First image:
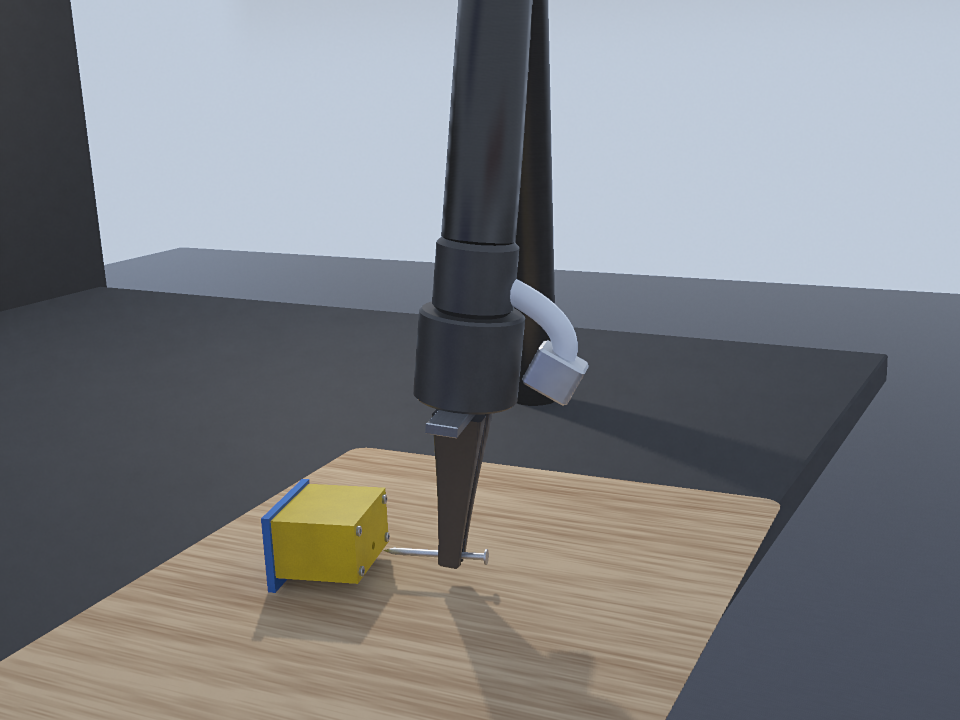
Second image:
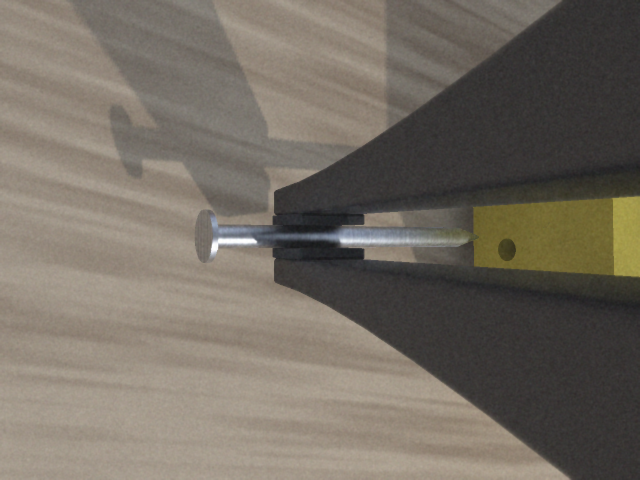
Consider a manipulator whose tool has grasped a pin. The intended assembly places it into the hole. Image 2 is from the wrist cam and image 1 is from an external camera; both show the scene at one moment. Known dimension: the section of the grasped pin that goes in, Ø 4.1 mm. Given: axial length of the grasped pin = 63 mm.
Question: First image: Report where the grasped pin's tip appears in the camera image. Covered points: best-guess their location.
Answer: (383, 550)

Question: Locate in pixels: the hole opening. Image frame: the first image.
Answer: (373, 545)

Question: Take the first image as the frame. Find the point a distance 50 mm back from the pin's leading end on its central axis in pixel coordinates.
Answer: (465, 555)

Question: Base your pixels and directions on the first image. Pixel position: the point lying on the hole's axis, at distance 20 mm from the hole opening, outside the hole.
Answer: (405, 547)

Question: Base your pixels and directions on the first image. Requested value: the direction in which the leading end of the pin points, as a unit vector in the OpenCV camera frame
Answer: [-0.97, -0.02, 0.23]

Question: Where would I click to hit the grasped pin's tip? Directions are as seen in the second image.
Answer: (477, 237)

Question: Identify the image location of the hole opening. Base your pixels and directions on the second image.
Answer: (506, 249)

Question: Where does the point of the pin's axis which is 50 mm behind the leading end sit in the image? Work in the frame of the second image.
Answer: (273, 236)

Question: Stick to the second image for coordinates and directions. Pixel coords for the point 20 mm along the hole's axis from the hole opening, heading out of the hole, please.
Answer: (438, 250)

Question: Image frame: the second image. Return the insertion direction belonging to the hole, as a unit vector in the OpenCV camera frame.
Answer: [0.87, 0.00, 0.49]

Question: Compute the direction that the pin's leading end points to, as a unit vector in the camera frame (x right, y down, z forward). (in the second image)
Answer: [0.87, 0.00, 0.49]

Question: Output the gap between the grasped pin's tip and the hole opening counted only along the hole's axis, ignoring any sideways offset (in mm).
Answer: 7.3 mm

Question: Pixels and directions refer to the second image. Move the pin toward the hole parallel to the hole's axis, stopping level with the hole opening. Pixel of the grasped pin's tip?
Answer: (501, 237)

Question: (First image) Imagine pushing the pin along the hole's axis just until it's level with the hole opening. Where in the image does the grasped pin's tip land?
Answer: (372, 549)

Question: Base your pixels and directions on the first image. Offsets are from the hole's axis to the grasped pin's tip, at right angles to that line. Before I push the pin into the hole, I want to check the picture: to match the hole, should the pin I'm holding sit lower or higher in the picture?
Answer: higher

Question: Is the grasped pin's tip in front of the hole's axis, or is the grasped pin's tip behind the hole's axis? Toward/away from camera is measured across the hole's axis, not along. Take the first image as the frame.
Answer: in front
